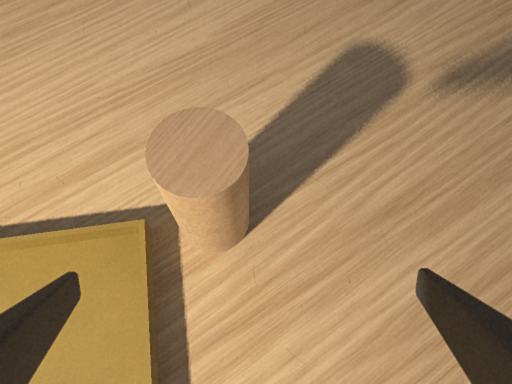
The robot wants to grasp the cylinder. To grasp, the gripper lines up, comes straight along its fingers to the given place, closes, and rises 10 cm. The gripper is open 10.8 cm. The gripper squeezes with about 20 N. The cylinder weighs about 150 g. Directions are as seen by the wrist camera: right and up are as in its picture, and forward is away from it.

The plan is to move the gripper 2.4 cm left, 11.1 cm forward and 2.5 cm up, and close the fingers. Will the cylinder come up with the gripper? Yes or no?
Yes
